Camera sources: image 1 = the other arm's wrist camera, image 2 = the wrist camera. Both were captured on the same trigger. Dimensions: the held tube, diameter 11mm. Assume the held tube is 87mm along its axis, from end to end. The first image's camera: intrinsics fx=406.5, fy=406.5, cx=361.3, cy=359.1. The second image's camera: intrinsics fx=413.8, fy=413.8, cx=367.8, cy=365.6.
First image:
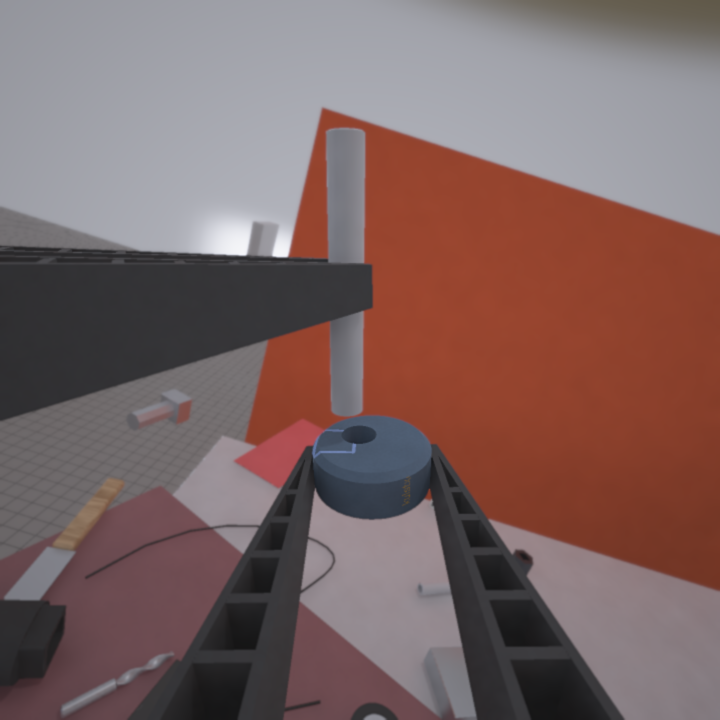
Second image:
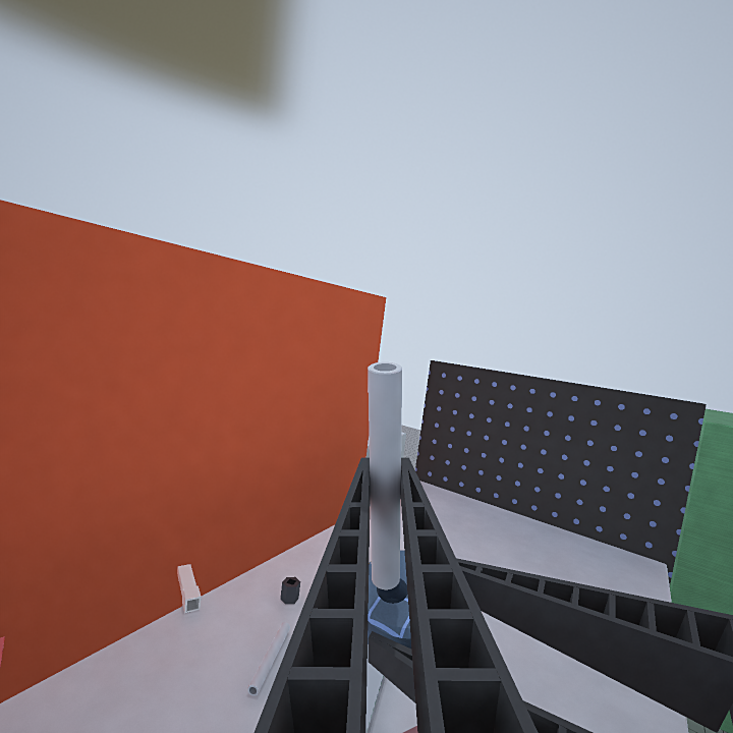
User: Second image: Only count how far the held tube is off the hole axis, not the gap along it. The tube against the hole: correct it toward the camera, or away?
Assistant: away
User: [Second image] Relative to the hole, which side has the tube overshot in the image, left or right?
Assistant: Left
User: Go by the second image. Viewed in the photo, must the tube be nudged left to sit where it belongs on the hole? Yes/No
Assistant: No
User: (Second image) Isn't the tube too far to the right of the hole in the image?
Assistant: No
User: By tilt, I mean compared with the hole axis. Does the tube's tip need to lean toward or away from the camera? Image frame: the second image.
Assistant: It needs to lean away from the camera.
